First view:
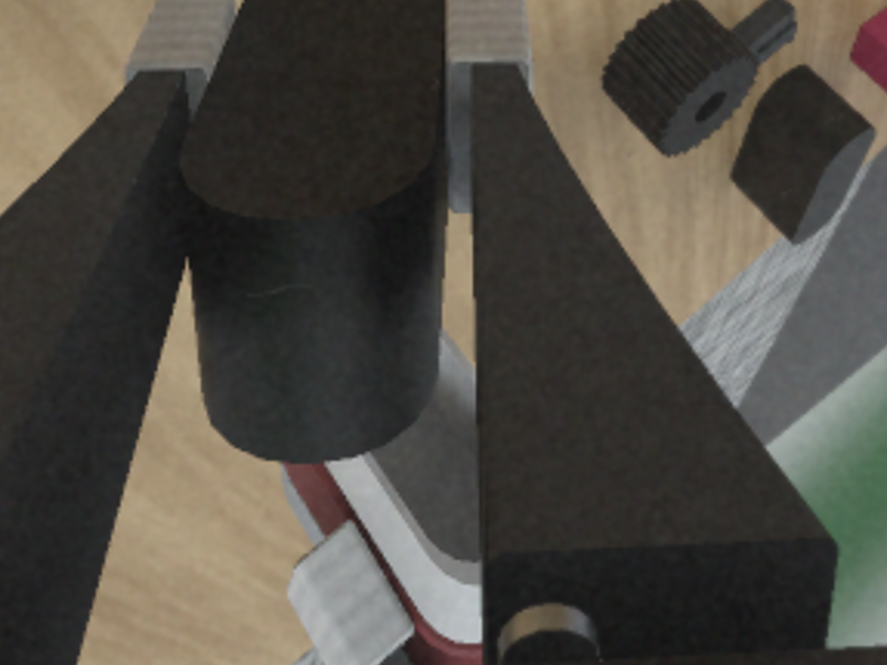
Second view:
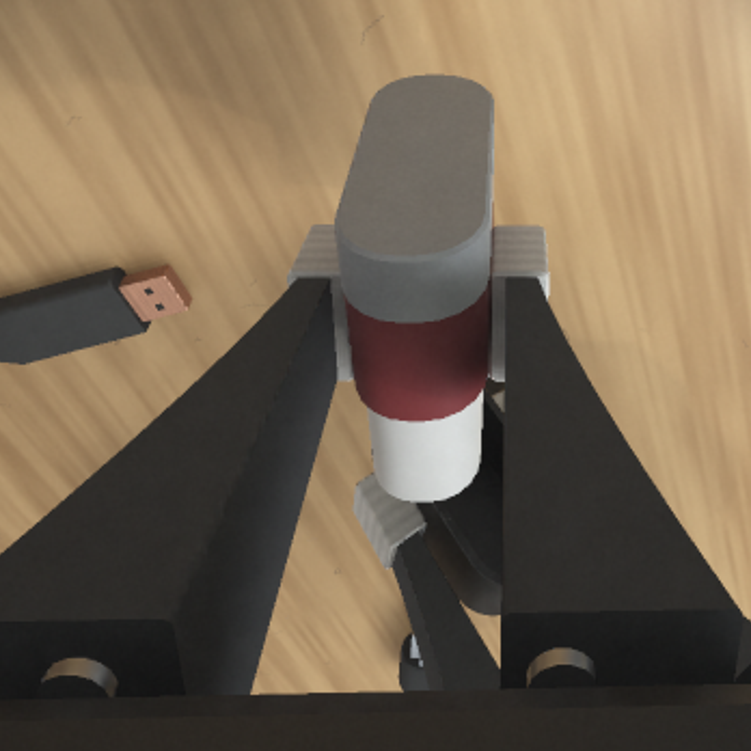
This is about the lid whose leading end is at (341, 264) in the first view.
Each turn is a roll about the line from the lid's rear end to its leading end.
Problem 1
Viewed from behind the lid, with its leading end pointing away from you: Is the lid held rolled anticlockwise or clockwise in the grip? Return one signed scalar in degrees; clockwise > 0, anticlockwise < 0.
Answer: 2
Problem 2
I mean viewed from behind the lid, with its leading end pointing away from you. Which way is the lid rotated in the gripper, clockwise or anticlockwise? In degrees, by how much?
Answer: clockwise, 2°
